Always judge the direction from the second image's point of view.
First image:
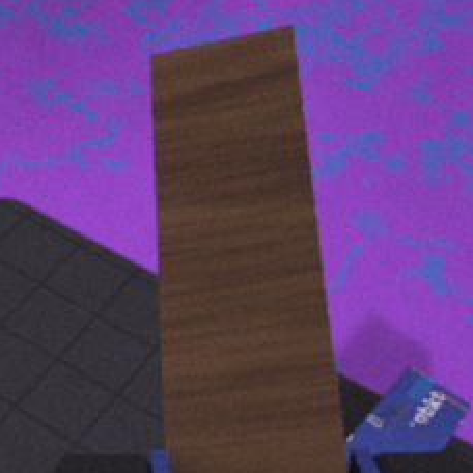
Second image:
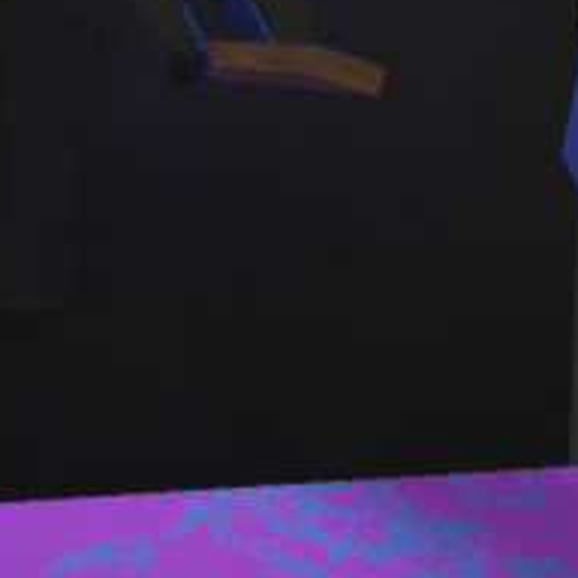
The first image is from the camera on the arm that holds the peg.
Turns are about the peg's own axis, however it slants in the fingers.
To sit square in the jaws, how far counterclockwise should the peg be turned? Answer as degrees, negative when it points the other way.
15.5
